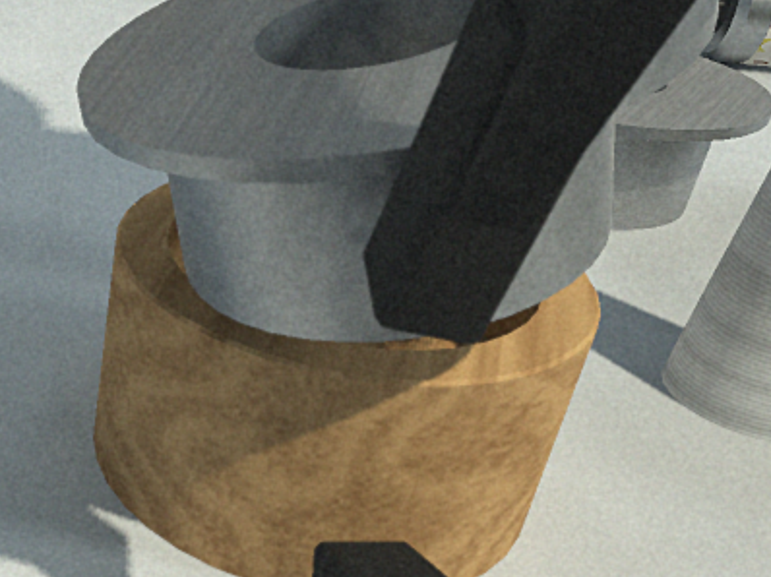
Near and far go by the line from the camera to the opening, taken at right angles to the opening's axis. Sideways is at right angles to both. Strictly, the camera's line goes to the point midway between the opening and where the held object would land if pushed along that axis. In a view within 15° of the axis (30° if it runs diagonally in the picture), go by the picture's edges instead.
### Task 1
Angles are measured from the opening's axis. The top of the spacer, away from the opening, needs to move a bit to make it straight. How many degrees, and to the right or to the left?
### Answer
16° to the right
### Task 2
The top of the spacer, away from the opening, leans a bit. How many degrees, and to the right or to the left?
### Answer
16° to the left
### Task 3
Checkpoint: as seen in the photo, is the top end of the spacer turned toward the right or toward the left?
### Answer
left
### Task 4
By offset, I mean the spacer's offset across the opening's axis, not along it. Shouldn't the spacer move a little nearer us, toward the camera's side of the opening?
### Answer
No
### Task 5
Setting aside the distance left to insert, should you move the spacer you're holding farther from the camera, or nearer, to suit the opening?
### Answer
Farther
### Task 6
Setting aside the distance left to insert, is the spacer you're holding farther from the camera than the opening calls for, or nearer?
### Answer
Nearer
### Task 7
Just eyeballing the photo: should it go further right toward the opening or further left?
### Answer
It should go further left.
